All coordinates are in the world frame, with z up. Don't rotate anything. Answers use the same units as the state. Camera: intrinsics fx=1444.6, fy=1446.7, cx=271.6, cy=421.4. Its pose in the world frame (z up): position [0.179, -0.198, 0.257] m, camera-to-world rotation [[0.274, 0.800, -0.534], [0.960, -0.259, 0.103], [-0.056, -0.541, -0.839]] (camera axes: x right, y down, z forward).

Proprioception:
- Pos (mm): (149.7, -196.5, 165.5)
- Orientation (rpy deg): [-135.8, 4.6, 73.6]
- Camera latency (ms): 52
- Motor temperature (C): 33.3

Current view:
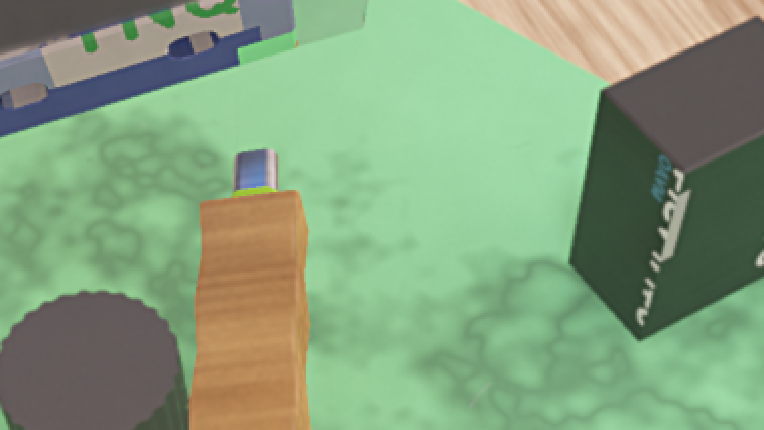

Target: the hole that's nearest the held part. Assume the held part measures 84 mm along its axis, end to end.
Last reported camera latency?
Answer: 52 ms
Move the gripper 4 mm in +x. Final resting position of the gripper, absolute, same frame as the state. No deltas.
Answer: (153.7, -196.5, 165.5)
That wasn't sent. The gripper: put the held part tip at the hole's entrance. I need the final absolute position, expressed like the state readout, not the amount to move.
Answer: (137.9, -198.6, 168.4)
